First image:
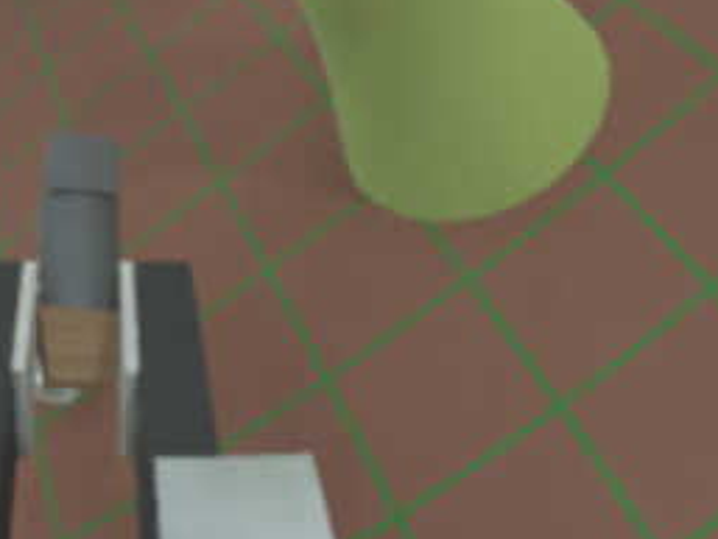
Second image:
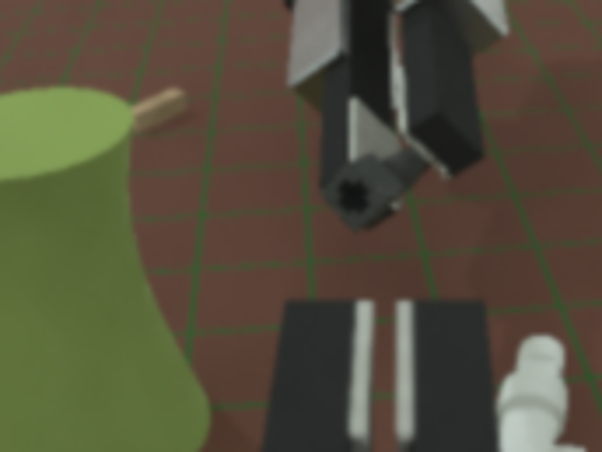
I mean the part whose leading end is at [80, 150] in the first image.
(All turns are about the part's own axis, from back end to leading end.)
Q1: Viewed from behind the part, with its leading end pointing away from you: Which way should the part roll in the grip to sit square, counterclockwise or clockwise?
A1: Counterclockwise
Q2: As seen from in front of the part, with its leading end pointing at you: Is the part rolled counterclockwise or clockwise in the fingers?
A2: Counterclockwise
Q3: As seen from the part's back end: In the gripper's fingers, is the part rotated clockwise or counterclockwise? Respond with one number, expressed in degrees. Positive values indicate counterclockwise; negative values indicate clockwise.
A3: -12
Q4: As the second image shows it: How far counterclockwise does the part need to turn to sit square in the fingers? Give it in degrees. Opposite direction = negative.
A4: -12
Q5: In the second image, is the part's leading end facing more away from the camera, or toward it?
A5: Toward
